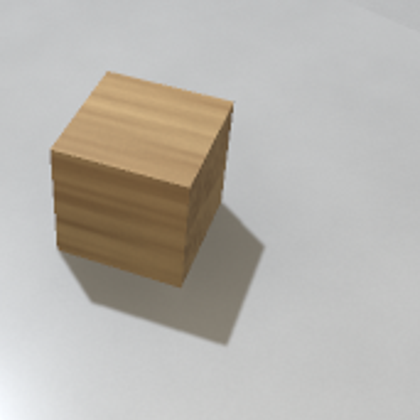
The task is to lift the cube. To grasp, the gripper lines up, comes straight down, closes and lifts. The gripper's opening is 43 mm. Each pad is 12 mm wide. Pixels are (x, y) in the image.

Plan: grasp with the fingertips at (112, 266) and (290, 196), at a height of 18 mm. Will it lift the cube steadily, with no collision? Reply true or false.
false
